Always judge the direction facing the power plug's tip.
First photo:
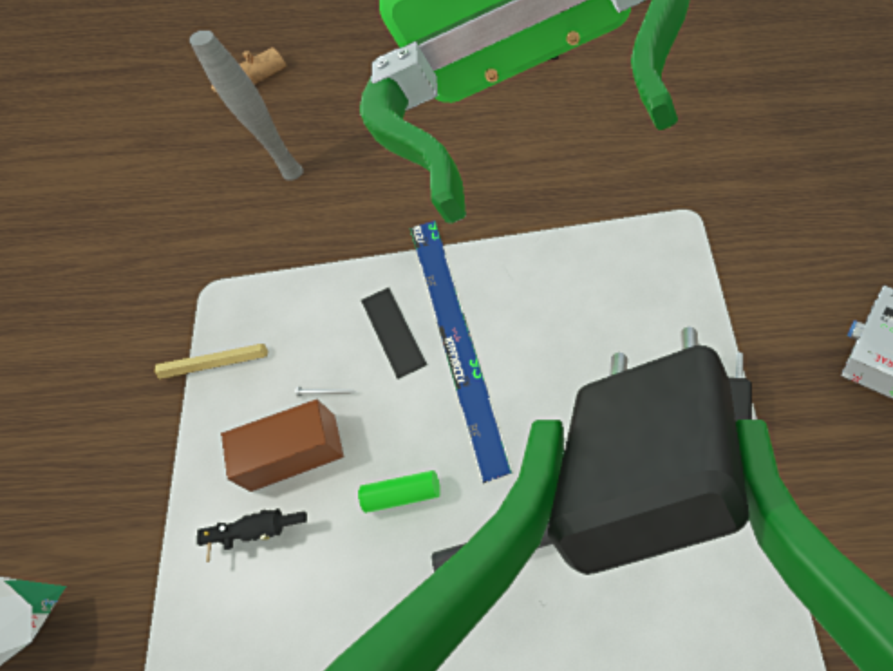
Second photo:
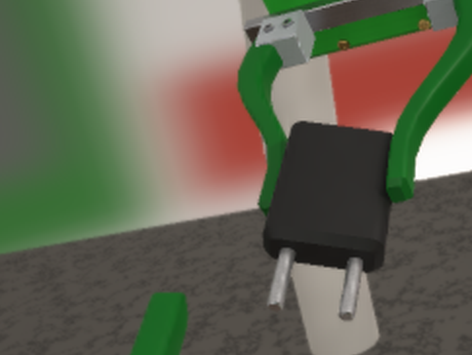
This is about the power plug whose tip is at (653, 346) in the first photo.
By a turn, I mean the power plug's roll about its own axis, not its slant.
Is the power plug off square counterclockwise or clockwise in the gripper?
Clockwise

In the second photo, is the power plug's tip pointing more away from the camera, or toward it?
Toward

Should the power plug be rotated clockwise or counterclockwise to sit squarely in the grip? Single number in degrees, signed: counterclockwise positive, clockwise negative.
23
